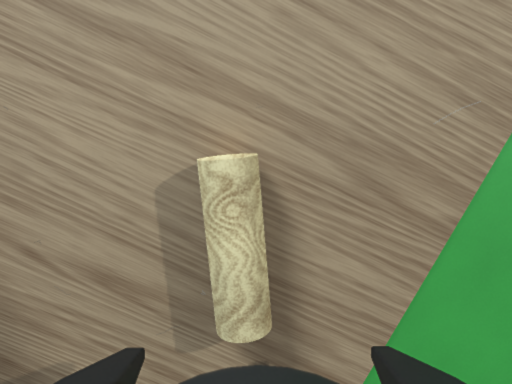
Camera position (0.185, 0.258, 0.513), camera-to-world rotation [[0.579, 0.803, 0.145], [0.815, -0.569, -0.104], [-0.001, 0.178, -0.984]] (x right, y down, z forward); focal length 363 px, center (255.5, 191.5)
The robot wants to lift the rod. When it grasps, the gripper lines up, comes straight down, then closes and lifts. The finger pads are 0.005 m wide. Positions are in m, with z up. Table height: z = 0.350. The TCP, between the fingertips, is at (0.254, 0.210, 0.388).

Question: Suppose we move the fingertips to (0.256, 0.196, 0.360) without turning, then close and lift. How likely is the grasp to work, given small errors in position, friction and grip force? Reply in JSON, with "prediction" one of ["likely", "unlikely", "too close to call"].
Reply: {"prediction": "unlikely"}
